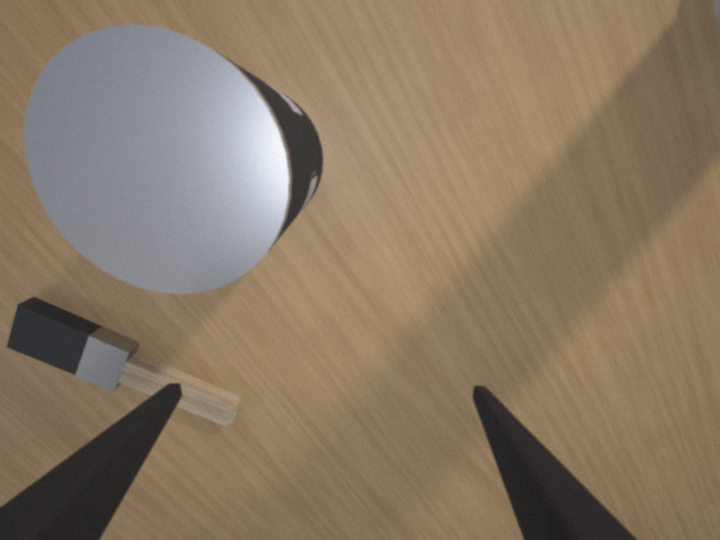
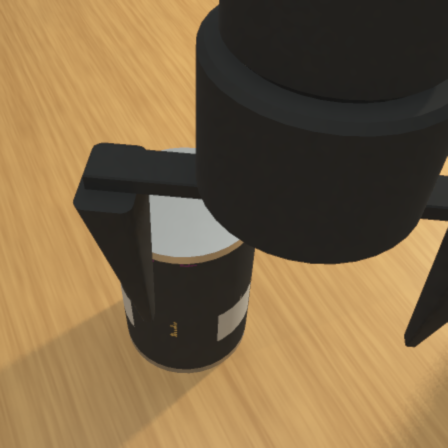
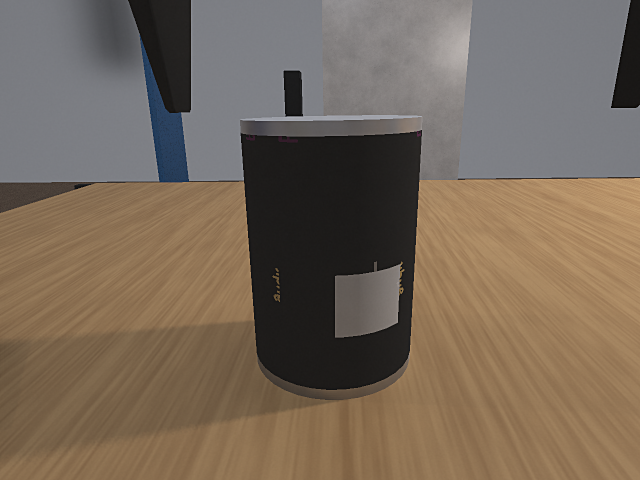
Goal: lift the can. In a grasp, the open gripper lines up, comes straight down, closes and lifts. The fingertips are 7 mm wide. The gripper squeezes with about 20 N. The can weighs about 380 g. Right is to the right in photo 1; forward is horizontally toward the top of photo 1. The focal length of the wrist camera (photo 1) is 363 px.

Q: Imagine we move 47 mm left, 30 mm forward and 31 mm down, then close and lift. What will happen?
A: It slips out as the fingers close.

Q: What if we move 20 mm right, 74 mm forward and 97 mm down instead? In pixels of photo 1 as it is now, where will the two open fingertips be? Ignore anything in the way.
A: (282, 152) and (472, 155)

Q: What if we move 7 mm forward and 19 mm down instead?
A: (200, 341) and (460, 344)

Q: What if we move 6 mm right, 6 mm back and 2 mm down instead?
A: (202, 398) and (485, 400)

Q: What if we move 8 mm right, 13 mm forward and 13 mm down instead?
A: (212, 336) and (487, 338)

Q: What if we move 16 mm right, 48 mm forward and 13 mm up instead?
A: (189, 267) and (564, 271)

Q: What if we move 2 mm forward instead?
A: (180, 385) and (473, 388)

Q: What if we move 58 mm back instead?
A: (205, 511) and (457, 513)
